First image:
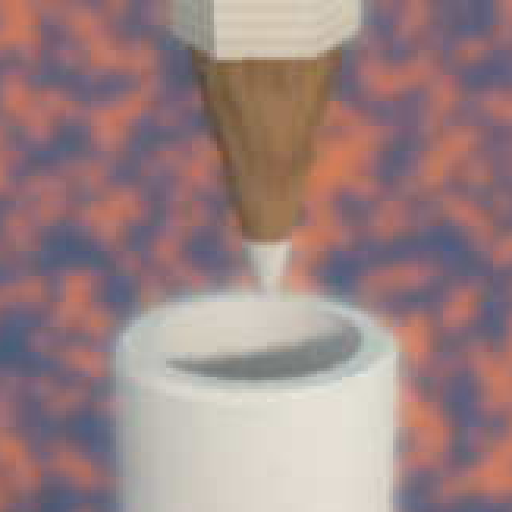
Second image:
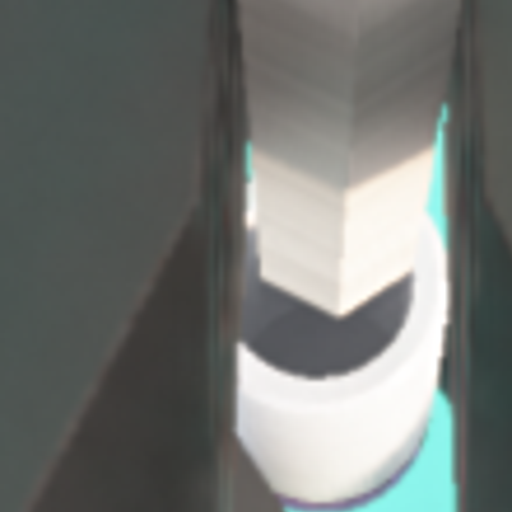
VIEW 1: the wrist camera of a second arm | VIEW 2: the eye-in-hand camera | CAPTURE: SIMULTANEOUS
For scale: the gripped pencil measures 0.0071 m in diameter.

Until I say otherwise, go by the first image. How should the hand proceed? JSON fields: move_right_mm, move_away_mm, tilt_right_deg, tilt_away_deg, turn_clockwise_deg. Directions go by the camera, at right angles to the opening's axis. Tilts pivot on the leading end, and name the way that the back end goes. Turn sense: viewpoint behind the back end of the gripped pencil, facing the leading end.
{"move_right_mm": -0.5, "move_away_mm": 0.4, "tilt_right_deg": 1, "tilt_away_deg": 3, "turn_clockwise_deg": 0}
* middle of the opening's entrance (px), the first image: (255, 338)
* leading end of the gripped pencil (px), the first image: (268, 295)
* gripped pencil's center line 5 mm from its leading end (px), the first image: (266, 172)
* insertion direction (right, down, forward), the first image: [0.00, 0.84, 0.55]
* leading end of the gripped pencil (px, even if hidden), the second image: (332, 272)
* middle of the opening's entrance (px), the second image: (317, 281)
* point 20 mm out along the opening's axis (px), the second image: (312, 167)
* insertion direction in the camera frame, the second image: [-0.03, 0.34, 0.94]
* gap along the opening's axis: 2.0 mm
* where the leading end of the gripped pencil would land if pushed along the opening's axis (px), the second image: (332, 282)
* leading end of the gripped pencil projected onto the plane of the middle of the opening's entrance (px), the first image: (268, 342)
